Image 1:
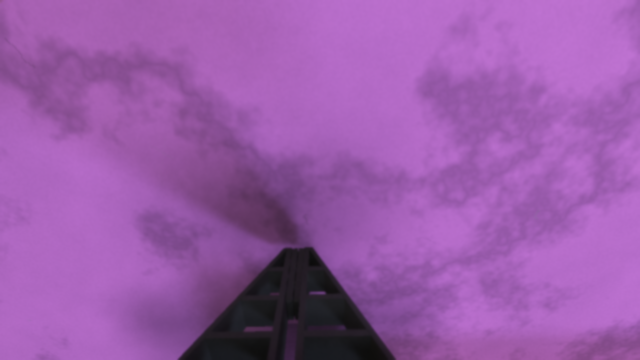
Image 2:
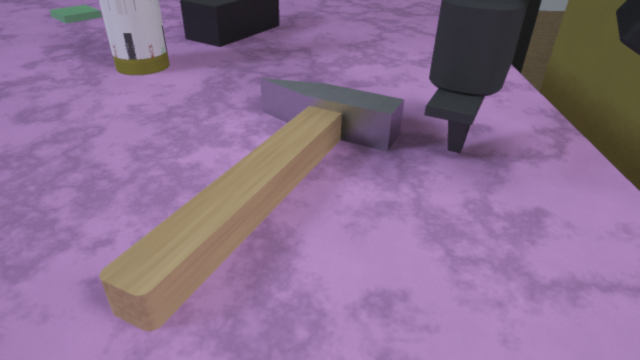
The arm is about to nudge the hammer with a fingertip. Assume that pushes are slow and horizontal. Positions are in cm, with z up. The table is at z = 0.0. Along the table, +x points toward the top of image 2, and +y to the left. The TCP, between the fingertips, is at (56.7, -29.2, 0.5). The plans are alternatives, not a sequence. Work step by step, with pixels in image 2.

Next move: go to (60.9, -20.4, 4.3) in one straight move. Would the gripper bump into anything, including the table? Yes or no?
Path of the gripper's tip: (455, 148) to (323, 67)
Height above the table: 0.5 cm to 4.3 cm
After 3.9 cm, a finger hits the hammer at (401, 102).
Answer: Yes

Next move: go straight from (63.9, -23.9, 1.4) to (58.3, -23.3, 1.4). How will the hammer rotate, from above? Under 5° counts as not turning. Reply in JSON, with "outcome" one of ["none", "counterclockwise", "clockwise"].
Center of mass: (331, 118)
Path: (366, 92) to (365, 124)
Looking along the push, its line passes 2.3 cm left of the center of mass.
Pushing on the left turns it clockwise.
Answer: {"outcome": "clockwise"}

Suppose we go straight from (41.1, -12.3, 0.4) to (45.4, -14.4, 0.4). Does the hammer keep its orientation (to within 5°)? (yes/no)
Center of mass: (331, 118)
Path: (98, 355) to (187, 269)
Looking along the push, its line passes 0.1 cm right of the center of mass.
That leaves almost no lever to turn it.
Answer: yes

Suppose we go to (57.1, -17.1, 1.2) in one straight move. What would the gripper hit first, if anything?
Path of the gripper's tip: (455, 148) to (272, 132)
Height above the table: 0.5 cm to 1.2 cm
After 3.9 cm, a finger hits the hammer at (394, 111).
Answer: The hammer

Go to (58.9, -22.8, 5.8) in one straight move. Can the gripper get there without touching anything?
Path of the gripper's tip: (455, 148) to (362, 56)
Height above the table: 0.5 cm to 5.8 cm
Nothing is in the way.
Answer: Yes.
